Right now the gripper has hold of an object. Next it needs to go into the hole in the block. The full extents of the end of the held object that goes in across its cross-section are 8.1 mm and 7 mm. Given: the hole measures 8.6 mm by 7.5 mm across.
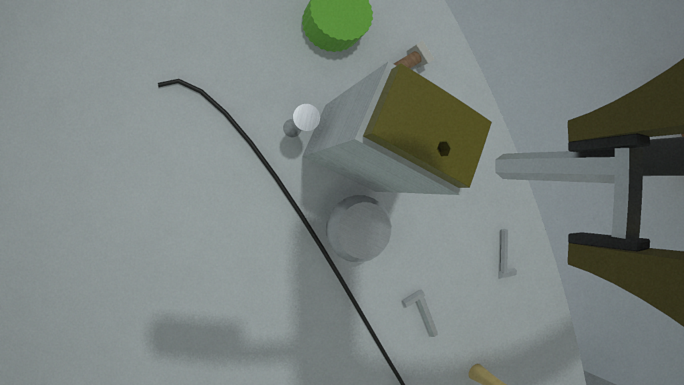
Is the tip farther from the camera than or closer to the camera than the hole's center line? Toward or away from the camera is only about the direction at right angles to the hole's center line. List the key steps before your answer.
Tip at [502, 166], hole at [444, 148]
Gap along the axis ≈ 74.6 mm
Pushed straight in, it lands at [399, 172]
Its miss has a component of 47.1 px closer to the camera
Scale that way ≈ 1.72 px/mm
Offset = 47.1 / 1.72 = 27.4 mm
Final answer: Closer
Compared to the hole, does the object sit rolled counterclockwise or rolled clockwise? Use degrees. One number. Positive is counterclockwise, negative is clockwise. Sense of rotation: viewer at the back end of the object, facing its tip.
24
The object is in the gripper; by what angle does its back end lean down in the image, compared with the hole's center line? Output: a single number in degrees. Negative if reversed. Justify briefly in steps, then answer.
Tip at [502, 166]
50 mm back along its center line: [640, 166]
If it were straight, that would be at [638, 159]
The difference has a component of 7.8 px down in the image
At about 4.42 px/mm, that's 7.8 / 4.42 = 1.8 mm
Its back end leans asin(1.8 / 50) = 2° that way, so its tip points up in the image
Final answer: 2
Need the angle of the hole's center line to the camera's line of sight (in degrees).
33°
